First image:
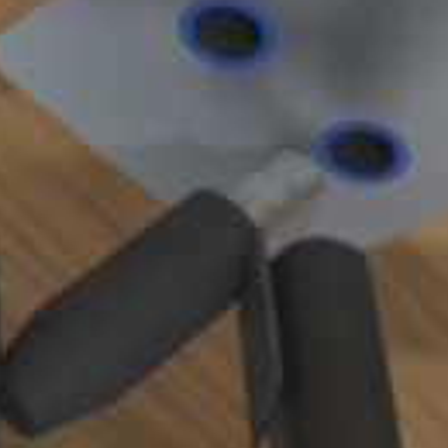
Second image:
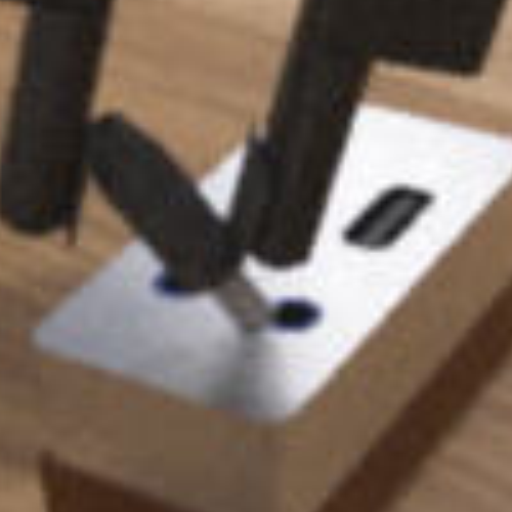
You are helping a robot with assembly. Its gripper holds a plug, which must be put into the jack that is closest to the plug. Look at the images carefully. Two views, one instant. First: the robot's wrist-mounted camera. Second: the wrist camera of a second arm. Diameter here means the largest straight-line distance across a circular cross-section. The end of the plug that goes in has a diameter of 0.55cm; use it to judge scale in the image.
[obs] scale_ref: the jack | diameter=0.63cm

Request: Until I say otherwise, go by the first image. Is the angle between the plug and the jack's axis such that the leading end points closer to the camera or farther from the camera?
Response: farther
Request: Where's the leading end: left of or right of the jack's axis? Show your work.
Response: Leading end at [306, 170], jack at [362, 153]
Gap along the axis ≈ 1.1 mm
Pushed straight in, it lands at [308, 161]
Its miss has a component of 51.1 px left
Scale that way ≈ 11.07 px/mm
Offset = 51.1 / 11.07 = 4.6 mm
So: left
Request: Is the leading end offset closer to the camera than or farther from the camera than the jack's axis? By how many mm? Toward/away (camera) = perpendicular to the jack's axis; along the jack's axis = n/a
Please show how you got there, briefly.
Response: The first image: leading end at [306, 170], jack at [362, 153]
The second image: leading end at [261, 323], jack at [292, 315]
Let g be the gap along the axis, d the offset away from the first image's camera, and s the offset to the right in the first image
s ≈ -4.6 mm
In the first image it looks 2.3 mm out along the axis: 0.75 g + 0.66 d + 0.02 s = 2.3
In the second image it looks -0.9 mm out along the axis: 0.82 g - 0.57 d + 0.1 s = -0.9
Solving: g = 1.1 mm, d = 2.4 mm
So: 2.4 mm farther
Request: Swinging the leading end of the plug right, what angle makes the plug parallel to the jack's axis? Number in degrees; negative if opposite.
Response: -30
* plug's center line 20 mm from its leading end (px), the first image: [152, 295]
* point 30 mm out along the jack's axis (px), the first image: [304, 446]
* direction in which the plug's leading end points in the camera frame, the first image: [0.74, -0.43, 0.52]
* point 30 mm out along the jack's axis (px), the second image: [282, 114]
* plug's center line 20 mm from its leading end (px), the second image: [173, 219]
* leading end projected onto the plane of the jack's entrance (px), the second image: [261, 330]
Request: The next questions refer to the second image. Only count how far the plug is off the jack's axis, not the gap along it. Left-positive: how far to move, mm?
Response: -4.2 mm
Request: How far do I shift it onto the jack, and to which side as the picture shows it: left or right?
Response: 4.2 mm to the right
